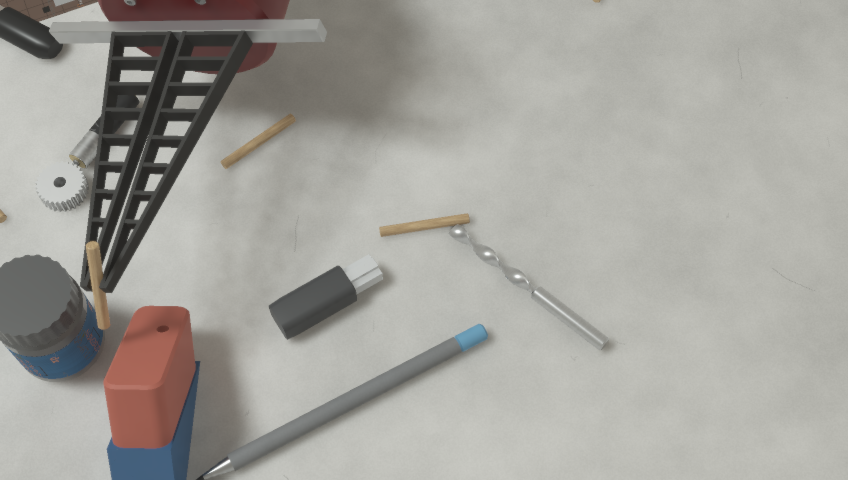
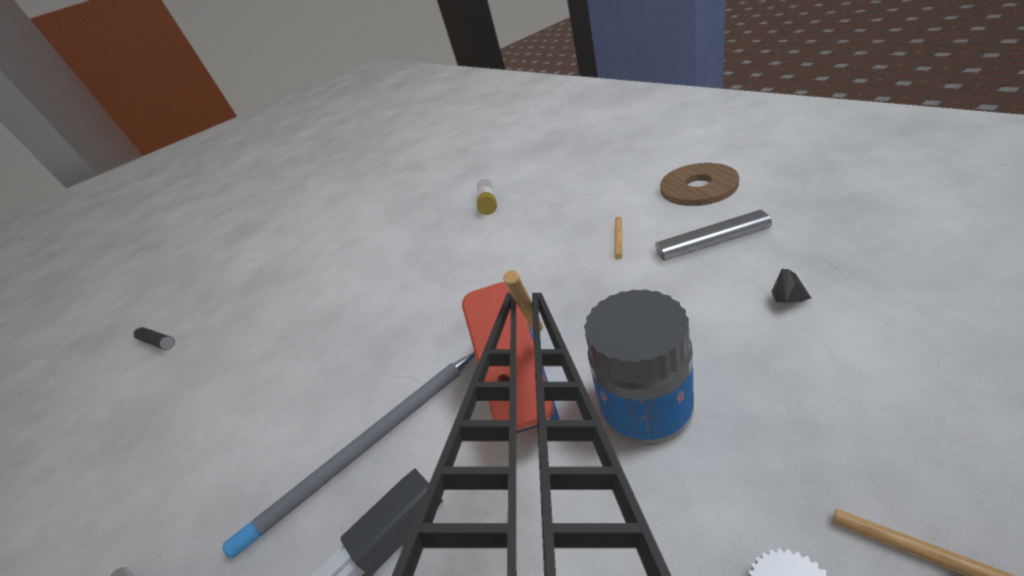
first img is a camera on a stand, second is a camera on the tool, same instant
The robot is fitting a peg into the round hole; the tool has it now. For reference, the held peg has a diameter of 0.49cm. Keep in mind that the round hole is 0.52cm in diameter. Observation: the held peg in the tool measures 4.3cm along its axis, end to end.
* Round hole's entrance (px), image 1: (162, 328)
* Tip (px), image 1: (104, 325)
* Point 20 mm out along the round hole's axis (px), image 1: (157, 288)
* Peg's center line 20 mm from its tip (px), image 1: (98, 289)
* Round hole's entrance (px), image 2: (503, 380)
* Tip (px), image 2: (537, 327)
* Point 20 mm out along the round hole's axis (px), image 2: (495, 374)
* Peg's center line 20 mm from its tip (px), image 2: (526, 306)
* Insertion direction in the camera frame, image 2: [0.12, 0.28, 0.95]
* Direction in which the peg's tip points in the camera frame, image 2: [0.23, 0.42, 0.88]
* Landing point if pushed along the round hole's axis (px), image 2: (538, 332)
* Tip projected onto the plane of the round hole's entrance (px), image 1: (107, 347)

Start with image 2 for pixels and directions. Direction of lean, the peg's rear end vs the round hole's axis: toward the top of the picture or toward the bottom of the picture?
Up

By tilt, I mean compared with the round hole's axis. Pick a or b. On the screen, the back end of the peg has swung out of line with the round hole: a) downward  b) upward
b

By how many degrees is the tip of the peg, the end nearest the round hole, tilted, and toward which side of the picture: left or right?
6.7° to the right

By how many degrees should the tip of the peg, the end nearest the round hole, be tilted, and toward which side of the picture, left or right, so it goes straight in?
6.7° to the left

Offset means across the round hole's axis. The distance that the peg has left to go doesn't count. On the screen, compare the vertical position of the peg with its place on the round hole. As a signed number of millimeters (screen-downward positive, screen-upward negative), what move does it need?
+19.3 mm

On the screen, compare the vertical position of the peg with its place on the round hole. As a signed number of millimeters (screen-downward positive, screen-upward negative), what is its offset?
-19.3 mm
